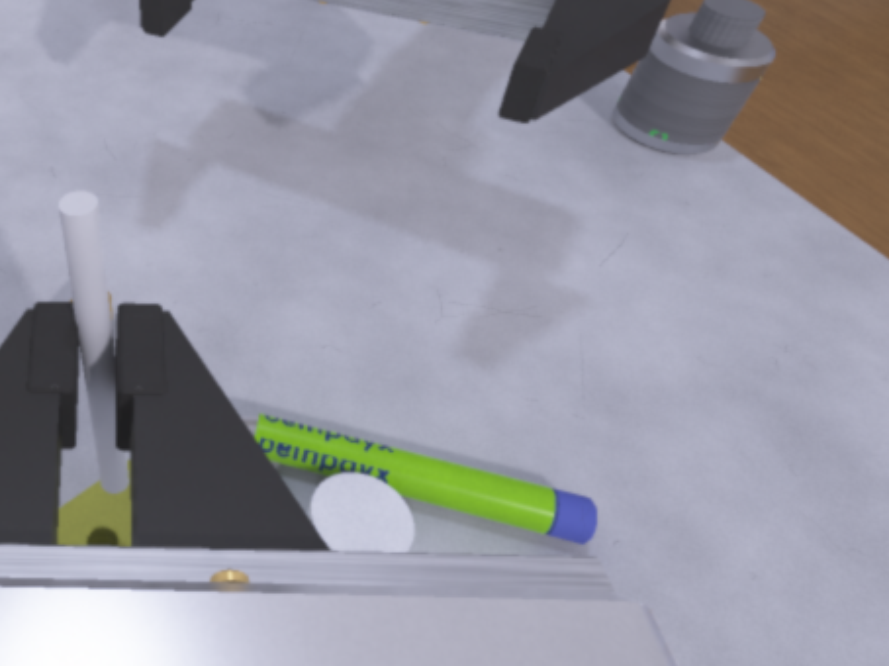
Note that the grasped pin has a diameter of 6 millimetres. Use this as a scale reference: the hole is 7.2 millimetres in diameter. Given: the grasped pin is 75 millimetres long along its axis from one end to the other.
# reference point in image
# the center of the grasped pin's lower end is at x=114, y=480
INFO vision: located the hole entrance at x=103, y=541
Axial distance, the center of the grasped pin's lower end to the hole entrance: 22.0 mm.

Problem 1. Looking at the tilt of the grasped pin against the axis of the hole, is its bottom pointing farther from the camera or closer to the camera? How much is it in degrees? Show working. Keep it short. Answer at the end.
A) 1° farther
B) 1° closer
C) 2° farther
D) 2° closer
Bottom at x=114, y=480
50 mm back along its center line: x=93, y=316
If it were straight, that would be at x=121, y=323
The difference has a component of 6.0 px farther from the camera
At about 4.37 px/mm, that's 6.0 / 4.37 = 1.4 mm
Its tail end leans asin(1.4 / 50) = 2° that way, so its bottom points closer to the camera
Answer: D
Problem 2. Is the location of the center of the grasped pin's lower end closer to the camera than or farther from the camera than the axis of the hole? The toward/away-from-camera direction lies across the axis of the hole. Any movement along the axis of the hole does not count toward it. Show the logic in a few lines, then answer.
Bottom at x=114, y=480, hole at x=103, y=541
Gap along the axis ≈ 22.0 mm
Pushed straight in, it lands at x=112, y=532
Its miss has a component of 9.4 px farther from the camera
Scale that way ≈ 4.08 px/mm
Offset = 9.4 / 4.08 = 2.3 mm
Answer: Farther
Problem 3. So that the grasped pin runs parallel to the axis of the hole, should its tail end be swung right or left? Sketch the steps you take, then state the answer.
Bottom at x=114, y=480
50 mm back along its center line: x=93, y=316
If it were straight, that would be at x=121, y=323
The difference has a component of 29.2 px left
At about 5.87 px/mm, that's 29.2 / 5.87 = 5.0 mm
Its tail end leans asin(5.0 / 50) = 6° that way, so its bottom points right
Answer: Right
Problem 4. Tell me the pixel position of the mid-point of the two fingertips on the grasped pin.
x=97, y=333
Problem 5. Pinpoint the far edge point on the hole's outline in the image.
x=103, y=526
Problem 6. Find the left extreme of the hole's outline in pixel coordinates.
x=87, y=540
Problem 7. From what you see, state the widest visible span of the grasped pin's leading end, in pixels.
28
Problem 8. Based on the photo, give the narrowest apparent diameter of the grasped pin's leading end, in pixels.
25
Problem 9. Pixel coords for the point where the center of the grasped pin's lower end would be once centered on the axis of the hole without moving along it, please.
x=104, y=490
